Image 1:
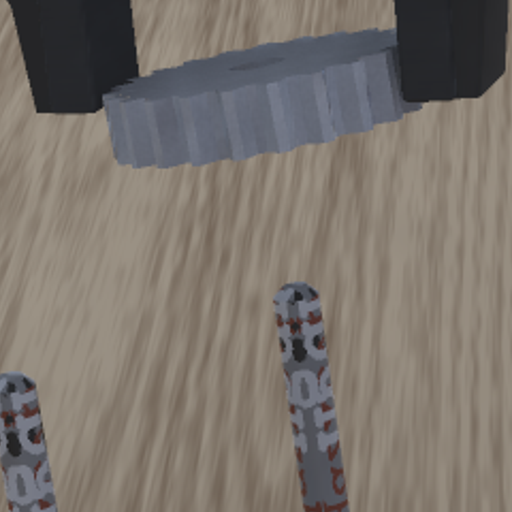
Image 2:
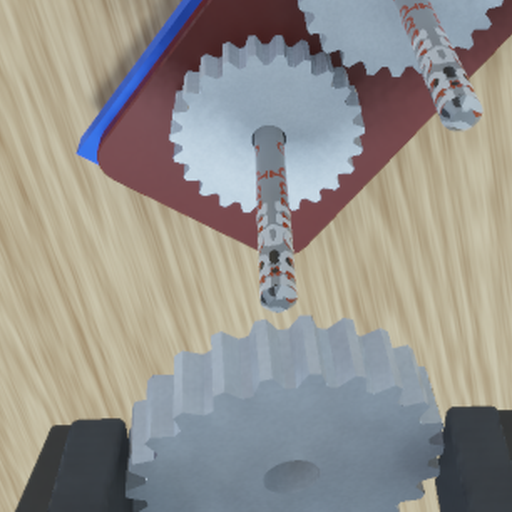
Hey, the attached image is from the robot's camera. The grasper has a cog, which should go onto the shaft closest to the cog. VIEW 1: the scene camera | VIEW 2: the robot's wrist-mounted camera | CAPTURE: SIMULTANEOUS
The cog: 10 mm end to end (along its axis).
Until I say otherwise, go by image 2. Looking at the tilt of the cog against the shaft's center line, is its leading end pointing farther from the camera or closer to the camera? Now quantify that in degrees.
1° closer
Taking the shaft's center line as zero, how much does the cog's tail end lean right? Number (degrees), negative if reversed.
3
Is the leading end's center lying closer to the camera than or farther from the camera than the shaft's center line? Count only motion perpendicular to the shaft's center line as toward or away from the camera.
Closer
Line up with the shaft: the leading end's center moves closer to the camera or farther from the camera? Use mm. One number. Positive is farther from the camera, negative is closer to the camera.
1.6
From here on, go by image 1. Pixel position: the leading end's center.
(270, 128)
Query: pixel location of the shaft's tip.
(294, 285)
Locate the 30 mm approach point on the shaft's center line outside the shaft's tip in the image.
(265, 86)
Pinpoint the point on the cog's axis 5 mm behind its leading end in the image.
(263, 95)
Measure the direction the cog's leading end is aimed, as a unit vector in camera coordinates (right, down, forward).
[0.21, 0.96, 0.20]
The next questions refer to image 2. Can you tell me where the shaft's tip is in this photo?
(279, 305)
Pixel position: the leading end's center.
(284, 417)
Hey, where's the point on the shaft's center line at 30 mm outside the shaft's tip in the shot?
(288, 459)
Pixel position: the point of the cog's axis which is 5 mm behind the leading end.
(288, 447)
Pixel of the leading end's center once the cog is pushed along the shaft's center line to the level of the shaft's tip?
(277, 299)
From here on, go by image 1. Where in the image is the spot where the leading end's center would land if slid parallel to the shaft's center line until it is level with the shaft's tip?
(293, 288)
